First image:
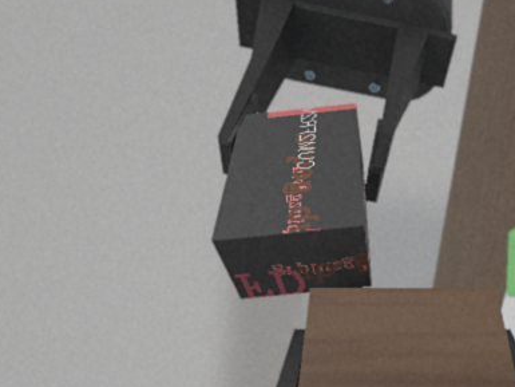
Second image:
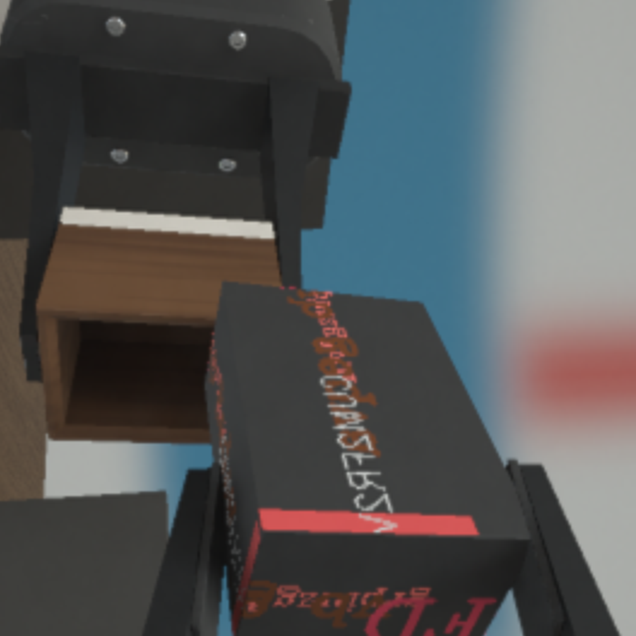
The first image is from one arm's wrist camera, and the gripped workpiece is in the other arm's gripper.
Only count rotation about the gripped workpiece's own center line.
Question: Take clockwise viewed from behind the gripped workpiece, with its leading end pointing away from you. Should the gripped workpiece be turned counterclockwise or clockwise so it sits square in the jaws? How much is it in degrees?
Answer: 13° counterclockwise
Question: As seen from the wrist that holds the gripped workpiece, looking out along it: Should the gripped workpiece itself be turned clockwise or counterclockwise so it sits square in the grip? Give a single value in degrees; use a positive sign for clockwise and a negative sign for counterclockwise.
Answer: -13
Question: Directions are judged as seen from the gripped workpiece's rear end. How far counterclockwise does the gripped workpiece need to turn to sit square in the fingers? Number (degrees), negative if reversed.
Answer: 13
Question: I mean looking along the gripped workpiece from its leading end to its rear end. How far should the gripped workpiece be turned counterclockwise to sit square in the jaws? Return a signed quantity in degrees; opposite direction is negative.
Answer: -13
